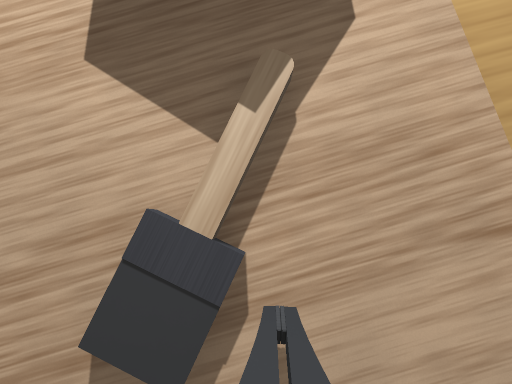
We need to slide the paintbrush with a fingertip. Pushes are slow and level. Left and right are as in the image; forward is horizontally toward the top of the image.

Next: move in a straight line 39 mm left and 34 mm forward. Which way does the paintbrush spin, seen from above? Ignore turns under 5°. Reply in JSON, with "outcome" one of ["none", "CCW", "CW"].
{"outcome": "none"}
